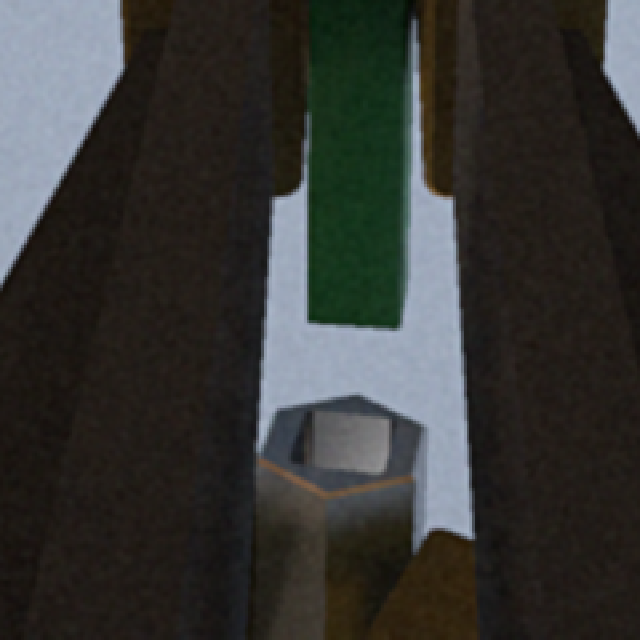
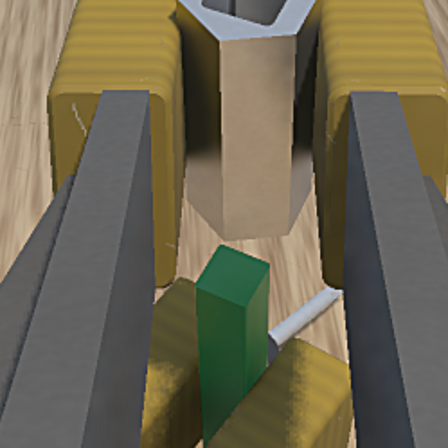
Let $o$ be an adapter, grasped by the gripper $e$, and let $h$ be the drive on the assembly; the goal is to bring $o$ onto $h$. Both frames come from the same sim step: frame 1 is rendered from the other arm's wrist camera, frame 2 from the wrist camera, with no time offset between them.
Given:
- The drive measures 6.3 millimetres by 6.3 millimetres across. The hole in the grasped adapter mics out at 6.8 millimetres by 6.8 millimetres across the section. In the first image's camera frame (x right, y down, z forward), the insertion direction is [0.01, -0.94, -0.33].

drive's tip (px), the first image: (358, 302)
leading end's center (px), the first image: (343, 441)
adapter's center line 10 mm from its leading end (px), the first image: (341, 560)
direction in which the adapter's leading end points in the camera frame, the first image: [0.02, -0.95, -0.32]
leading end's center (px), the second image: (249, 196)
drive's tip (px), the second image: (232, 274)
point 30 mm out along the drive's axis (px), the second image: (230, 88)
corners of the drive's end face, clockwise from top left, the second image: (220, 243), (271, 263), (246, 307), (193, 285)
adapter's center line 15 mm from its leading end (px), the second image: (249, 99)
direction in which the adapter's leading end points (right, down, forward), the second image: [0.00, 0.67, 0.74]
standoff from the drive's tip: 12.4 mm
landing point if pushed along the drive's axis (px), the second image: (249, 265)
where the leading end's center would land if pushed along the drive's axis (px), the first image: (345, 287)
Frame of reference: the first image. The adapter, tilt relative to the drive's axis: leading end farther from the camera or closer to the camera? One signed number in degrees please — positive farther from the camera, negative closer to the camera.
1
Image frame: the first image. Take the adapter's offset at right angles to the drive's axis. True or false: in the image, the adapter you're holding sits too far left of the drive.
True
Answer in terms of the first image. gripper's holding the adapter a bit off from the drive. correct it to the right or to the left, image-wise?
to the right
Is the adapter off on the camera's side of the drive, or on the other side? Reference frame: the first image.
the other side
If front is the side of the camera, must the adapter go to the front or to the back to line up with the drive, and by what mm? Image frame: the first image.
To the front, 2.0 mm.
